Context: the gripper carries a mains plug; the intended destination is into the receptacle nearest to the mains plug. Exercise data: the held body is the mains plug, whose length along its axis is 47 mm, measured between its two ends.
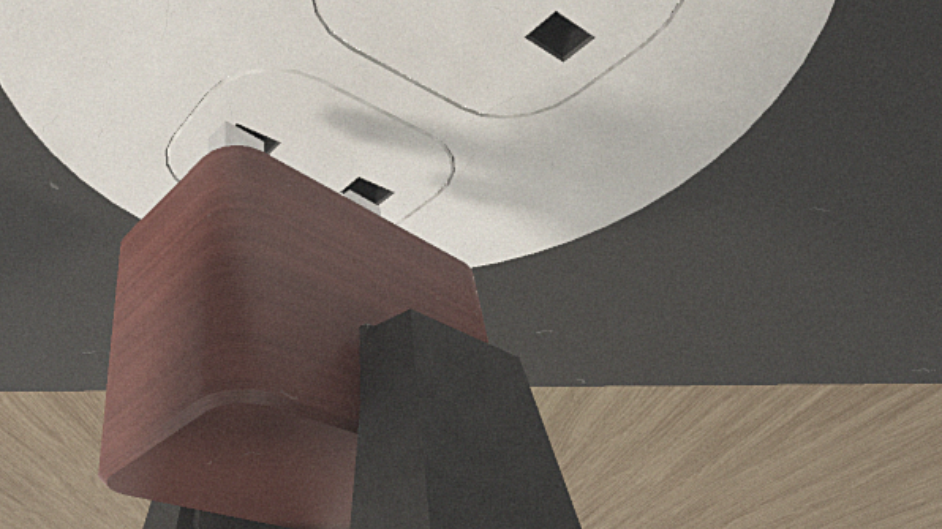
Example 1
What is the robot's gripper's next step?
Tilt the mains plug's rear end 4° left and 6° farther from the camera, pivoting on its tip. Turn it 7° counterclockwise, as seen from its rear end. Move the mains plug 1.9 mm right and 8.7 mm farther from the camera. Then slide it straight in.
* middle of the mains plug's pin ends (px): [299, 172]
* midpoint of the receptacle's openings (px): [311, 168]
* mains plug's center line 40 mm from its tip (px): [318, 429]
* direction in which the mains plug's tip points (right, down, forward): [-0.08, -0.82, 0.57]
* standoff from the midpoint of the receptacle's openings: 7.5 mm
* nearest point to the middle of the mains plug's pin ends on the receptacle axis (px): [311, 207]
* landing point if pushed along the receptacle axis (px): [300, 131]
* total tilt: 8°
